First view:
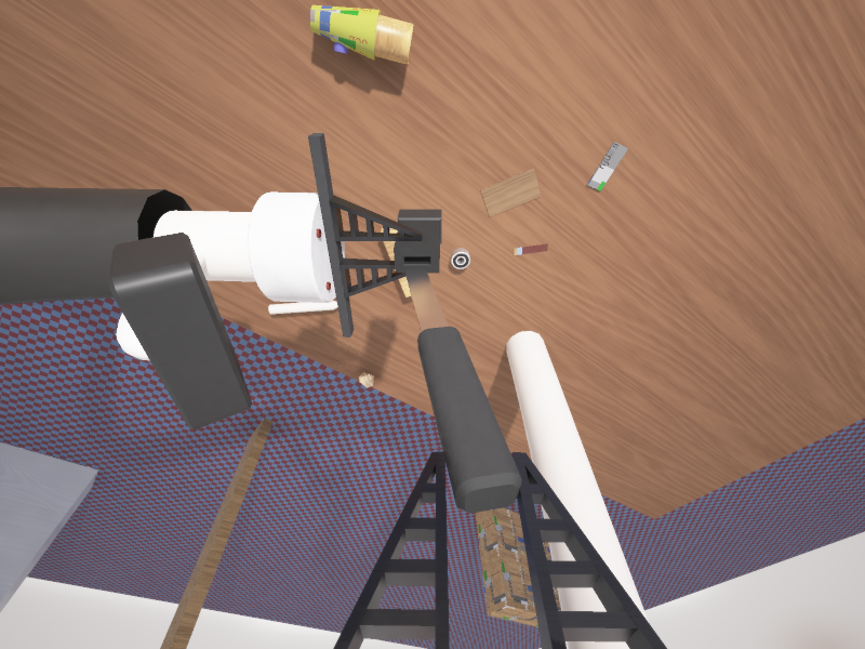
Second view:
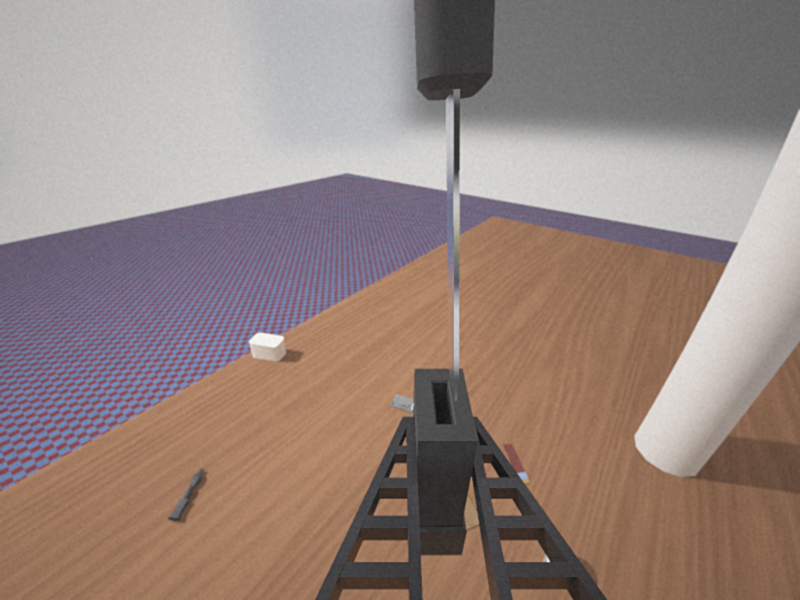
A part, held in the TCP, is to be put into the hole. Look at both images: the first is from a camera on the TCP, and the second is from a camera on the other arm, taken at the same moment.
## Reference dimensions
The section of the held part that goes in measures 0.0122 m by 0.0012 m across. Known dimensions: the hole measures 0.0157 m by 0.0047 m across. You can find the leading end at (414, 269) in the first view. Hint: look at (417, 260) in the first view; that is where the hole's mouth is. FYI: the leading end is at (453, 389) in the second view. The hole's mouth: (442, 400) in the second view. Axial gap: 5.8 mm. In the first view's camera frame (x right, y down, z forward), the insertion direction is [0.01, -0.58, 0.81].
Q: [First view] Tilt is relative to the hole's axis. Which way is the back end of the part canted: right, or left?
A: It's canted right.
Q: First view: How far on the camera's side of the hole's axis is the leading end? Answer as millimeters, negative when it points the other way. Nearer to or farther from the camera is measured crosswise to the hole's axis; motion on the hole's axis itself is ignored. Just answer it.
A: -2.5
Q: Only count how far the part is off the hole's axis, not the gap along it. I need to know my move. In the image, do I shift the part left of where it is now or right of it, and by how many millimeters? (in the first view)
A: Right of it, 0.8 mm
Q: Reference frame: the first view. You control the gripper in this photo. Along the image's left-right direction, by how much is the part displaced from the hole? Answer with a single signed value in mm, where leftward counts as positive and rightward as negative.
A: +0.8 mm
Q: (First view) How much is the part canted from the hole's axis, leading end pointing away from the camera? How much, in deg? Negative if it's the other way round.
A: +5
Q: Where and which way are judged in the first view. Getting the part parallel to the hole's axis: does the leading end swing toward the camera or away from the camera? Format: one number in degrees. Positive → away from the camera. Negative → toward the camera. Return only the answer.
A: -5
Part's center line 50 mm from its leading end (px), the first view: (429, 312)
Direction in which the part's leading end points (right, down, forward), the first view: [-0.17, -0.53, 0.83]
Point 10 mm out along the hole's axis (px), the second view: (445, 375)
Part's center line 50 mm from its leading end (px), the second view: (452, 206)
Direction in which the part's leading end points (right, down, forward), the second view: [0.06, 0.92, 0.38]
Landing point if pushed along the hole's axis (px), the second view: (451, 403)
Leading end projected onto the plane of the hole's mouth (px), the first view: (415, 264)
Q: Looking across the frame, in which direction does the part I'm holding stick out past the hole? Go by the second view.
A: To the right.
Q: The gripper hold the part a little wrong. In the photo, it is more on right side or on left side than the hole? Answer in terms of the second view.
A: Right side
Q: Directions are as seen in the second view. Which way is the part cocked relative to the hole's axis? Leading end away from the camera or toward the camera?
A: Toward
